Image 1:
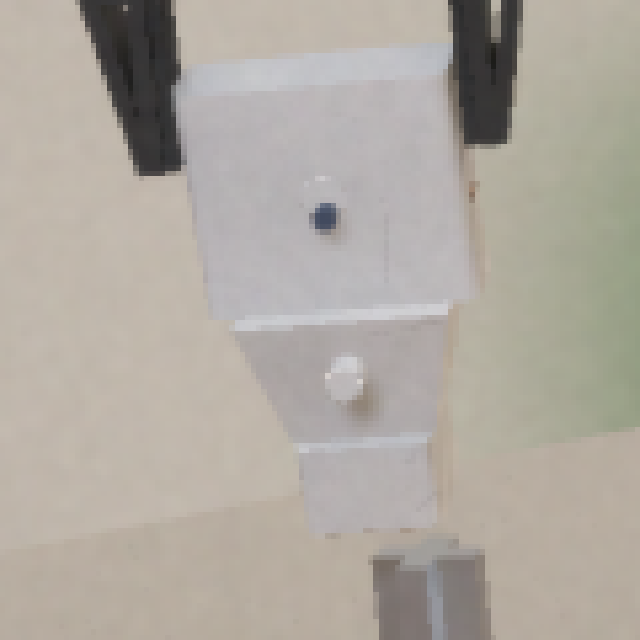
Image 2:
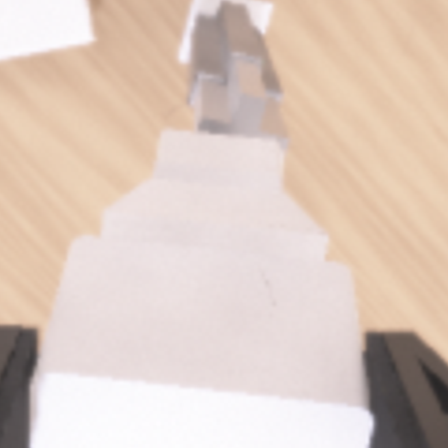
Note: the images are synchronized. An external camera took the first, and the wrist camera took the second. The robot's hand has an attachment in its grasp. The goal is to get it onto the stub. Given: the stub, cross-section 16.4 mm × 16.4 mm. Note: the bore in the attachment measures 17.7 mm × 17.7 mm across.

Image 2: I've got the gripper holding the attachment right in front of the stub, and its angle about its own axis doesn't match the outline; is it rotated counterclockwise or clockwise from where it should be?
It's rotated 9° counterclockwise from where it should be.
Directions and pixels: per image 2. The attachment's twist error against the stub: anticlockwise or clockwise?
The twist error is anticlockwise.
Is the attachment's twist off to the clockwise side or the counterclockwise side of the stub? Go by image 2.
counterclockwise
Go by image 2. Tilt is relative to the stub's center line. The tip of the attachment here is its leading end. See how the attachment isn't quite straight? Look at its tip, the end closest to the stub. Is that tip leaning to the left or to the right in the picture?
Right
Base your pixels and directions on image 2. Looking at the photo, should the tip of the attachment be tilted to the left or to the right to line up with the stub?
To the left.
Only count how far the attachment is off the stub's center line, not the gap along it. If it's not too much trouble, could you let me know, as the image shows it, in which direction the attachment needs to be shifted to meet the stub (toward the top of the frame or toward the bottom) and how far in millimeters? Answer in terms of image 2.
Toward the top of the frame, 6.2 mm
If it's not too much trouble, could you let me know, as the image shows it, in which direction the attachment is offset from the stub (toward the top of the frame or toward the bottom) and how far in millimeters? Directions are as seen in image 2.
Toward the bottom of the frame, 6.2 mm
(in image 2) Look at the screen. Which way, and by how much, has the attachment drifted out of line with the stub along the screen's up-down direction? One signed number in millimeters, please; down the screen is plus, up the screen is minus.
+6.2 mm
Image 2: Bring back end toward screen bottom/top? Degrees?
Toward screen top, 10°
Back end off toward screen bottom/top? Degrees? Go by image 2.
Toward screen bottom, 10°
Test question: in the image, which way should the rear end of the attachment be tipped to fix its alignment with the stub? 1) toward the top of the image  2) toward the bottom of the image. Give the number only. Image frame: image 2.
1
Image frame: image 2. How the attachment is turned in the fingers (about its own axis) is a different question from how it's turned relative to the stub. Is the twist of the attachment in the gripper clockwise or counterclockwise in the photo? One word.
clockwise
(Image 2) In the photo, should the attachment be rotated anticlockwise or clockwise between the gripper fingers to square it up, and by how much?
It should be rotated 5° anticlockwise between the fingers.
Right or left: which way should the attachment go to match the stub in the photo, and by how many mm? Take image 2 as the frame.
Right, 4.8 mm
